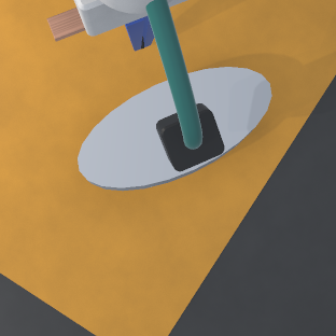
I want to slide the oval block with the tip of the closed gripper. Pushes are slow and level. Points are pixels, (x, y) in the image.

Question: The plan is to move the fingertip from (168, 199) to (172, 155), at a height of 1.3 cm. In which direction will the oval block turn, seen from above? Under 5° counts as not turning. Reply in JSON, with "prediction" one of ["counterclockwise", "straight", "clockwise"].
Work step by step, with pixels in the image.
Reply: In the image, it goes mostly up.
The center of mass is at (174, 130).
The push's line passes through the center of mass.
Pushing up, through the center of mass, slides it with almost no turn.
Answer: {"prediction": "straight"}
